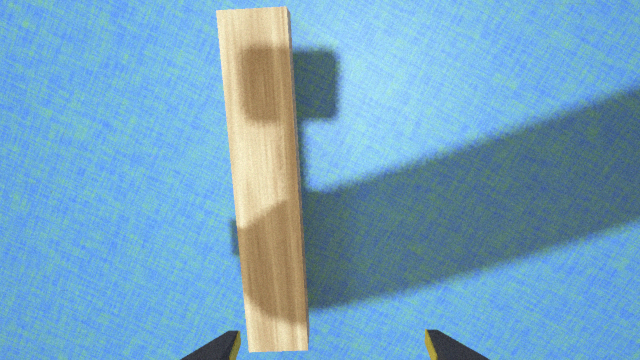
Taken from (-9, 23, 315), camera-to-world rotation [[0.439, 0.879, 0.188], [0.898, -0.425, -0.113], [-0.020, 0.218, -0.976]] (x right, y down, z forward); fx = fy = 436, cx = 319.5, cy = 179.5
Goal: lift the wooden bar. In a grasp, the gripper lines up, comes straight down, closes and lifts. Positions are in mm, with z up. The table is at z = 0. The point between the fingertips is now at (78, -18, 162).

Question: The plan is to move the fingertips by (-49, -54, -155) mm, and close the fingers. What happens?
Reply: A finger hits the wooden bar on the way in.
